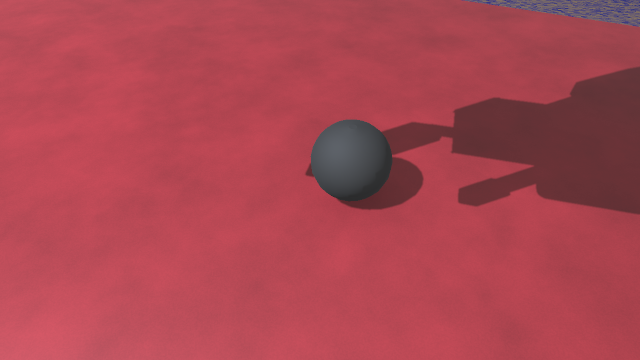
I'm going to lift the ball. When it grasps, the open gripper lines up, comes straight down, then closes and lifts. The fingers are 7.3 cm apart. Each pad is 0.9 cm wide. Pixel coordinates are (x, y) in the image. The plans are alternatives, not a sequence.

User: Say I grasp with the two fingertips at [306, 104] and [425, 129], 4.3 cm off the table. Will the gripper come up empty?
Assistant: Yes

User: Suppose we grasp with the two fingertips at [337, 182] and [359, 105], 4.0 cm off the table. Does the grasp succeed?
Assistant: No

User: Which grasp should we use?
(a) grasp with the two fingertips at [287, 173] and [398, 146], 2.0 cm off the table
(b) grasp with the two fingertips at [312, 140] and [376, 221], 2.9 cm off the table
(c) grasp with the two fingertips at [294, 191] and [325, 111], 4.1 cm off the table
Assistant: (a)
